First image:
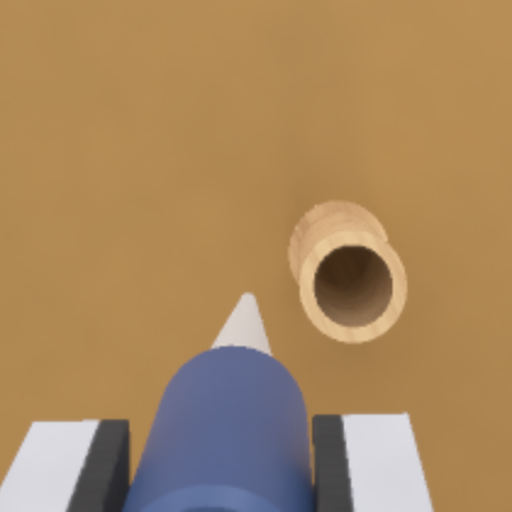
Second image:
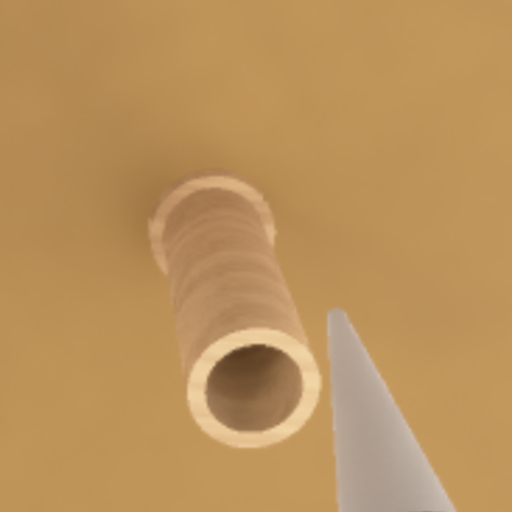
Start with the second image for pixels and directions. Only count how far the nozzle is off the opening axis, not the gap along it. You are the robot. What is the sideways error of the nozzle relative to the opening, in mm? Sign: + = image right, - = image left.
+12.4 mm
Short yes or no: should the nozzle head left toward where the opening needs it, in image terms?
Yes
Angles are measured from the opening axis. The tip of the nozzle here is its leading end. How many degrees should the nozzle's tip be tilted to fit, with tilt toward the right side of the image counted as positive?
-4°
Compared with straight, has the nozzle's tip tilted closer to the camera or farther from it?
Farther from the camera.
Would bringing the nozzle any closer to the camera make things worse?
Yes
